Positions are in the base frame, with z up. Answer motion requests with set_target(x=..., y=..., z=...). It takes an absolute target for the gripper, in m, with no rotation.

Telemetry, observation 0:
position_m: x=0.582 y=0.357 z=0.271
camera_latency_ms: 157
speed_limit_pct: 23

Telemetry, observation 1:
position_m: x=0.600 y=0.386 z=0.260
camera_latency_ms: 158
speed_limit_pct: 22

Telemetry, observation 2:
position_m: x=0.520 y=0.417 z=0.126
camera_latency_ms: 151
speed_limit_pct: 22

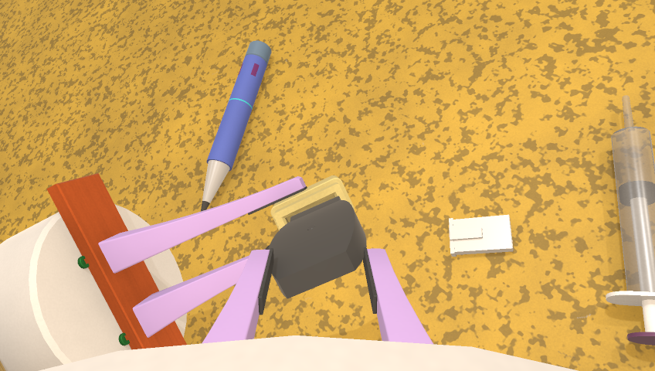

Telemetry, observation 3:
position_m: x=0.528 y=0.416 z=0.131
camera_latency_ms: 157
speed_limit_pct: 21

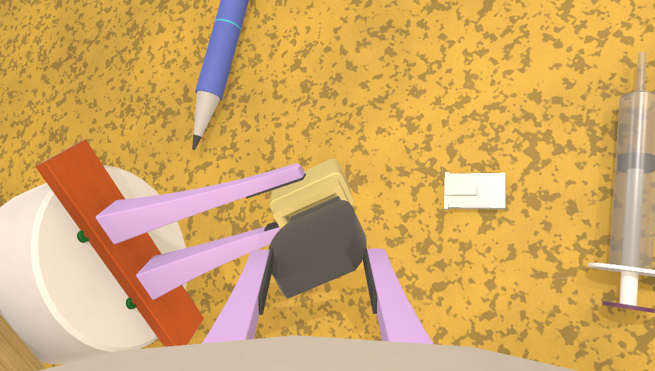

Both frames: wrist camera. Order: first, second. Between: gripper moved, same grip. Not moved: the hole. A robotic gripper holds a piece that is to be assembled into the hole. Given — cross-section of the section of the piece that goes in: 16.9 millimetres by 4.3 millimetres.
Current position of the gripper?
x=0.528 y=0.416 z=0.131

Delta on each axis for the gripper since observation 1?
x=-0.072 y=0.030 z=-0.129
